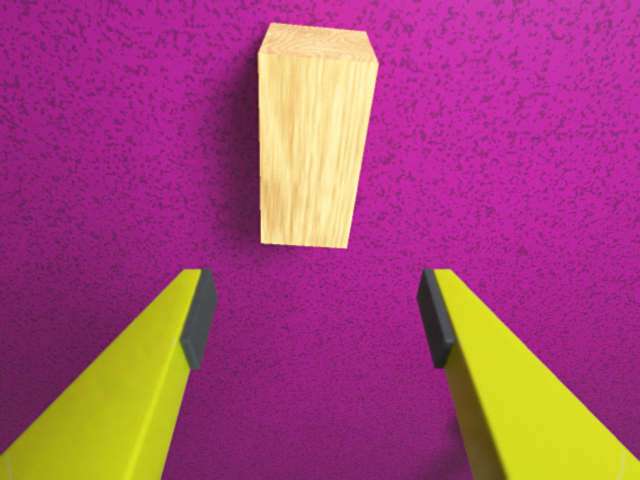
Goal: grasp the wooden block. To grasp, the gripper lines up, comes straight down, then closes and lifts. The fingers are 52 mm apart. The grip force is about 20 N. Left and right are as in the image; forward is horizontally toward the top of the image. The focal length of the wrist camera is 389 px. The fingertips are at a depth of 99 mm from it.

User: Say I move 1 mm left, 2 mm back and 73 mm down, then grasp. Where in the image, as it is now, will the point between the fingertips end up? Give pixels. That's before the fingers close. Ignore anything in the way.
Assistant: [313, 153]

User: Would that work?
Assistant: Yes.

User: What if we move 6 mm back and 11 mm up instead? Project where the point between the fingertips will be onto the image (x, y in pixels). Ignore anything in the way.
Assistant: [317, 329]

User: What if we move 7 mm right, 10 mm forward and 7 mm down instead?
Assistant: [344, 234]

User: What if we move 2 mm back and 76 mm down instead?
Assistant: [317, 149]

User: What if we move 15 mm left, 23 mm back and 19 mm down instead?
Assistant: [271, 288]

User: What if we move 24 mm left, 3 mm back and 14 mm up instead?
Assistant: [213, 337]

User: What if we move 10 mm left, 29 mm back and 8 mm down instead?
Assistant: [285, 328]

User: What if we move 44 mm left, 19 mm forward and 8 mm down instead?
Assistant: [131, 202]

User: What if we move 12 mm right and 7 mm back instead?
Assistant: [363, 300]
